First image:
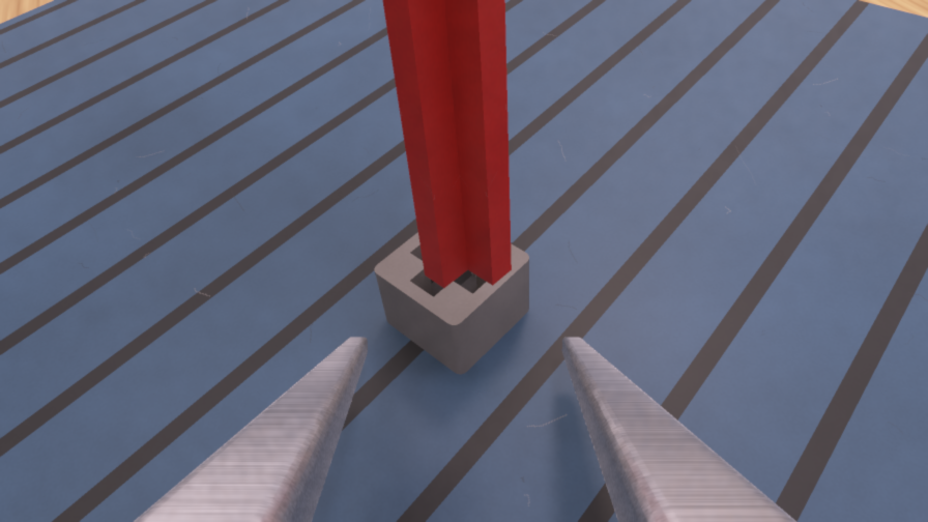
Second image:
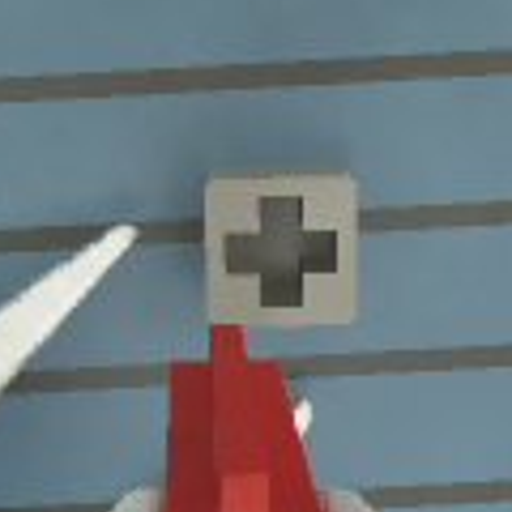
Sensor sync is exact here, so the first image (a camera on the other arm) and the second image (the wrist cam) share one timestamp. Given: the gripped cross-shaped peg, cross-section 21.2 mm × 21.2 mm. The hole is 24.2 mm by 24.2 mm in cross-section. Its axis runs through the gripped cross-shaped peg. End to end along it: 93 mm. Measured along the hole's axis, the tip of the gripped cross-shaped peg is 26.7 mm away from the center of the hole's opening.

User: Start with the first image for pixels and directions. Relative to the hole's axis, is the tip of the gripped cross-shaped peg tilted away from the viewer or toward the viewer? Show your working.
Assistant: If it were straight, the gripped cross-shaped peg would be seen about 43° from end-on
It's seen about 46° from end-on
Its tail end leans 46 - 43 = 3° away from the viewer, so its tip points toward the viewer
Answer: toward
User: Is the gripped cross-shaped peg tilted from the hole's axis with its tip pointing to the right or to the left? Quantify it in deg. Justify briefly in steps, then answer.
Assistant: Tip at [467, 255]
50 mm back along its center line: [450, 55]
If it were straight, that would be at [449, 61]
The difference has a component of 1.5 px to the right
At about 5.68 px/mm, that's 1.5 / 5.68 = 0.3 mm
Its tail end leans asin(0.3 / 50) = 0° that way
Answer: 0 degrees
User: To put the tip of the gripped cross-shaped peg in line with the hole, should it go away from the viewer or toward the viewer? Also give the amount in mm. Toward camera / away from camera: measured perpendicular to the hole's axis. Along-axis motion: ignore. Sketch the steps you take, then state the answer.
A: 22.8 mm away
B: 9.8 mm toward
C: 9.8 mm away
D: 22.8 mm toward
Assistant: Tip at [467, 255], hole at [451, 263]
Gap along the axis ≈ 26.7 mm
Pushed straight in, it lands at [474, 326]
Its miss has a component of 65.2 px toward the viewer
Scale that way ≈ 2.86 px/mm
Offset = 65.2 / 2.86 = 22.8 mm
Answer: A
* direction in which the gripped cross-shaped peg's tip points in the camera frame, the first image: [0.06, 0.71, 0.70]
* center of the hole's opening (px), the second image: [281, 252]
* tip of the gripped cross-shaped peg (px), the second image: [224, 375]
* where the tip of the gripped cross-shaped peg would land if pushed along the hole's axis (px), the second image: [224, 342]
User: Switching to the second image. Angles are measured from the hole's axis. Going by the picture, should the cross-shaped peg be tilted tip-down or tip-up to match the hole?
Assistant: tip-up
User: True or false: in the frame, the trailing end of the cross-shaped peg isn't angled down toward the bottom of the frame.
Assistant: True
